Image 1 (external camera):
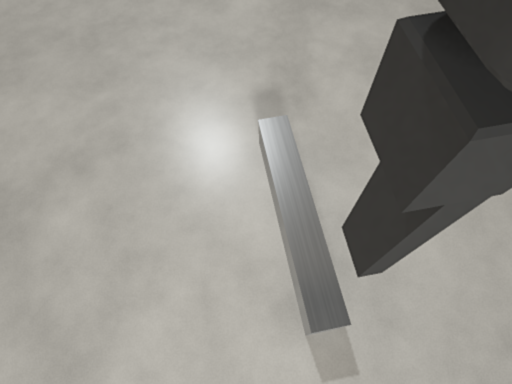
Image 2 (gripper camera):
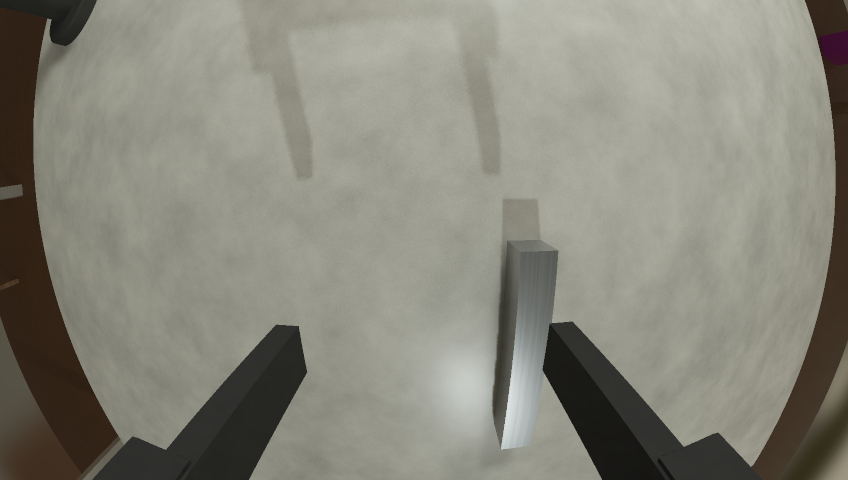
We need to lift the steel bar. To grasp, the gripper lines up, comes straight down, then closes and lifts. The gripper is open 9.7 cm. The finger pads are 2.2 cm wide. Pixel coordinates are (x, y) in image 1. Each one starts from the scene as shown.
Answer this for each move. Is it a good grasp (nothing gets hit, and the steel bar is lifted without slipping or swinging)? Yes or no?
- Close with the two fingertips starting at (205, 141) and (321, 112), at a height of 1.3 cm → No
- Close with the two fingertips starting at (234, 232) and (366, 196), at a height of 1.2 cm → Yes
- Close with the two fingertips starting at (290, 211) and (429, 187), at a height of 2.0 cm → No
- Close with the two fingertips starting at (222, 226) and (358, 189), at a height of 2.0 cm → Yes
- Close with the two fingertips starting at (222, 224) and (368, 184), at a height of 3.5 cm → No
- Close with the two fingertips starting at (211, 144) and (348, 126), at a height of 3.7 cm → No
